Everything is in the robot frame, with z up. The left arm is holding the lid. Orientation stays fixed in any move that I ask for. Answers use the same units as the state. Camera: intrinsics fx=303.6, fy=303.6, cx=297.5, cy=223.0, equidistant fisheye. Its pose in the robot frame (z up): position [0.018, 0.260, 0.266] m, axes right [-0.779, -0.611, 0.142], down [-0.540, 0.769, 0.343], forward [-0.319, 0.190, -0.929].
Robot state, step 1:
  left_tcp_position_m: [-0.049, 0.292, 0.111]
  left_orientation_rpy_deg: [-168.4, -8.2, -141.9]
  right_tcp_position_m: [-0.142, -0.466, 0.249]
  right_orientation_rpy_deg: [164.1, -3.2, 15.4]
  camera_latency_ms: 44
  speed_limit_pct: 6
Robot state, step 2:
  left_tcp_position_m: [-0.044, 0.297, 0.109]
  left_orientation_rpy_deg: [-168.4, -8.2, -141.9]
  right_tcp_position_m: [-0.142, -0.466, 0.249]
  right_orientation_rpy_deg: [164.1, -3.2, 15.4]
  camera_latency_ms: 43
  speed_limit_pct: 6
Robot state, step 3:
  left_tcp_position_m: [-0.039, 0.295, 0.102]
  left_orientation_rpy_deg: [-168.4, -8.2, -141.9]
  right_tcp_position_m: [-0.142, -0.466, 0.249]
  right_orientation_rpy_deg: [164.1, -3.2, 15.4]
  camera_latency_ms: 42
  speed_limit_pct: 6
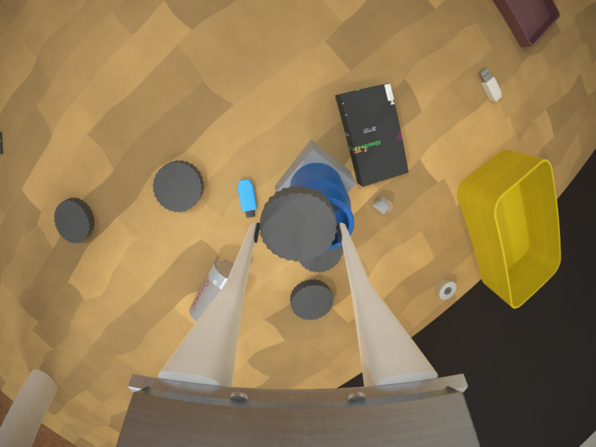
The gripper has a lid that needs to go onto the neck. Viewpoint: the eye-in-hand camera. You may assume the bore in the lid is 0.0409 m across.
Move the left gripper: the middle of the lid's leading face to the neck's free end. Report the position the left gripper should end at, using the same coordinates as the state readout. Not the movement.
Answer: [-0.057, 0.289, 0.097]
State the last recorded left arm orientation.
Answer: [-168.4, -8.2, -141.9]
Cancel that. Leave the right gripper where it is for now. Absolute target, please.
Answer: [-0.142, -0.466, 0.249]
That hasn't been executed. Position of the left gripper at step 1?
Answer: [-0.049, 0.292, 0.111]
